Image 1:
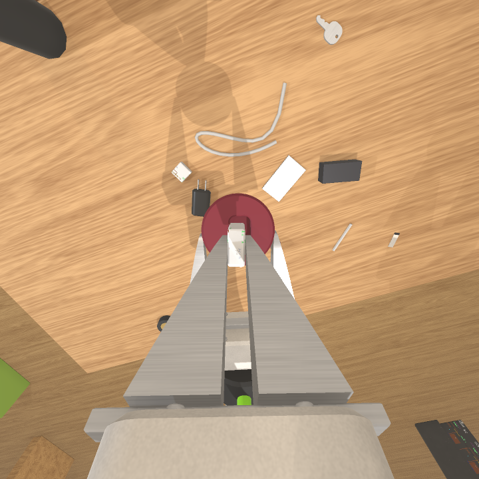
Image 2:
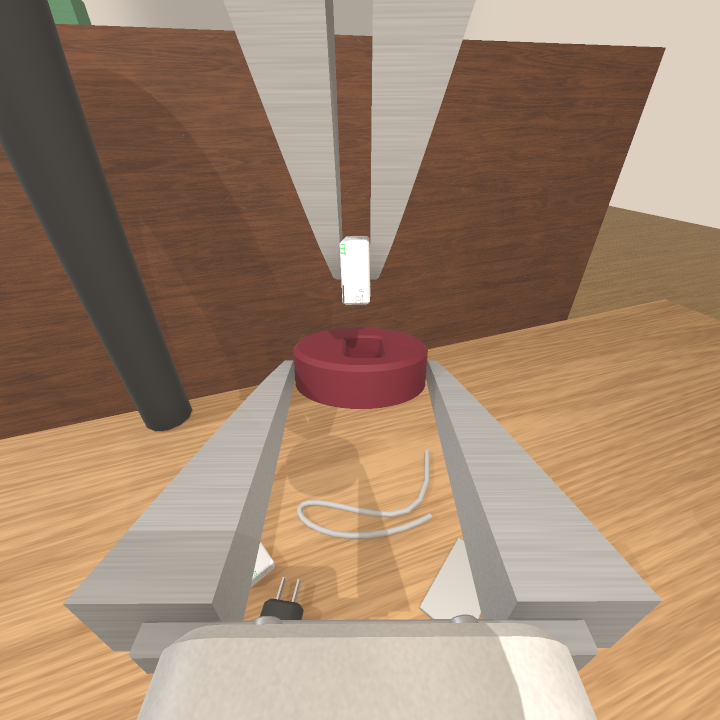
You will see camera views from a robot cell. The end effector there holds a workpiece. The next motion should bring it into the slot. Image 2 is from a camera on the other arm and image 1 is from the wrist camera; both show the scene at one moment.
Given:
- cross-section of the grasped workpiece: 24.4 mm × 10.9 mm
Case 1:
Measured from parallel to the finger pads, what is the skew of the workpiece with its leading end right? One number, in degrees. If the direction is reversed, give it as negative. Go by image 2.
+1.7
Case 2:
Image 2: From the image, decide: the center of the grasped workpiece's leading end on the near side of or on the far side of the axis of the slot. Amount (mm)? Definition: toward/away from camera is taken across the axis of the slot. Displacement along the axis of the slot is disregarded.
0 mm
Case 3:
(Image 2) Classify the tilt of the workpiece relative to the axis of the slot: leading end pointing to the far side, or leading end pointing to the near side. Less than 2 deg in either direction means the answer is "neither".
far side
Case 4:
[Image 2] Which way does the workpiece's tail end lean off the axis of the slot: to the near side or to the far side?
near side
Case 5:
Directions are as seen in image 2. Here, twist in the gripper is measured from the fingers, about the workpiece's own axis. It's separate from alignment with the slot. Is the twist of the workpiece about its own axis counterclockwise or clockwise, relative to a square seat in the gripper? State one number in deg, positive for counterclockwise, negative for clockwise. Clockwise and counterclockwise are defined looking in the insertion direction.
+0.1
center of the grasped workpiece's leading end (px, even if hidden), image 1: [236, 239]
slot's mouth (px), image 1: [240, 235]
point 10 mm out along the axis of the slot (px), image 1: [240, 237]
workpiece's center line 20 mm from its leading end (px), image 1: [236, 247]
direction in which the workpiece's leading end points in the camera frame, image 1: [0.01, -0.25, 0.97]
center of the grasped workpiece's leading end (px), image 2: [357, 297]
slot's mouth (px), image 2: [364, 345]
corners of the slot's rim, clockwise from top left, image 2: [346, 335], [381, 336], [386, 356], [344, 356]
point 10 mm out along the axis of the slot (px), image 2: [364, 323]
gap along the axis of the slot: 21 mm
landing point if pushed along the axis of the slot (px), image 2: [357, 345]
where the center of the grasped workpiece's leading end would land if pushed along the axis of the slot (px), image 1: [236, 234]
